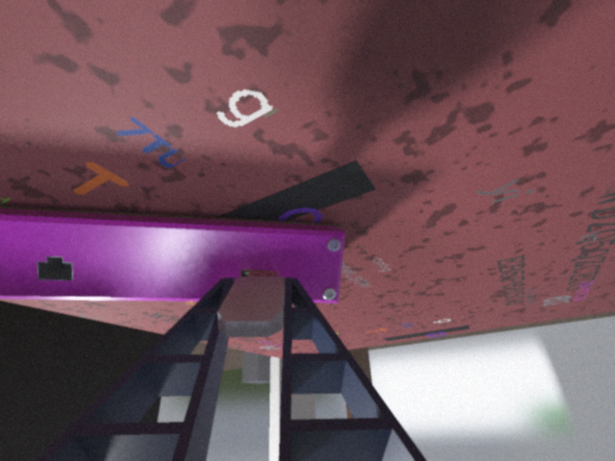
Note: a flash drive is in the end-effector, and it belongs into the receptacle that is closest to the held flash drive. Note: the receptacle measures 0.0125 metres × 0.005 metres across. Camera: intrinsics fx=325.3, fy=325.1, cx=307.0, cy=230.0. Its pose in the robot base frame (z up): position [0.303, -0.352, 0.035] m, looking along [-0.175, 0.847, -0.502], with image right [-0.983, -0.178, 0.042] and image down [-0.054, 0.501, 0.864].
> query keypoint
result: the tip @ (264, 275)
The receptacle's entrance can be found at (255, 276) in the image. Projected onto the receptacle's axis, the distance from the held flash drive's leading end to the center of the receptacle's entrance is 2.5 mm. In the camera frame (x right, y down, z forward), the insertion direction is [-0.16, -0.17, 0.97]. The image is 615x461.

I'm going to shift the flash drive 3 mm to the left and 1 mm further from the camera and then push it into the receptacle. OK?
Not yet. Swing the flash drive's back end 7° to the right, pivoting on its tip. Roll it 4° clockwise, as seen from its back end. Then make that move, and push it straight in.

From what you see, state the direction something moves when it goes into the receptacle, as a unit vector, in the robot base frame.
[-0.01, 0.77, -0.64]

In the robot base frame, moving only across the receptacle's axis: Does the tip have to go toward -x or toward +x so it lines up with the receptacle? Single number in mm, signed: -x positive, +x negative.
-3

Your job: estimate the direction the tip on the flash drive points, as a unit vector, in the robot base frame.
[-0.12, 0.77, -0.63]
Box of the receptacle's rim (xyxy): [241, 270, 270, 282]
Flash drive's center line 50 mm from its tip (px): (248, 328)
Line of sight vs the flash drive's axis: 17°
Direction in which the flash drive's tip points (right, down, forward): [-0.04, -0.15, 0.99]
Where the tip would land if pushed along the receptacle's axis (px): (263, 274)
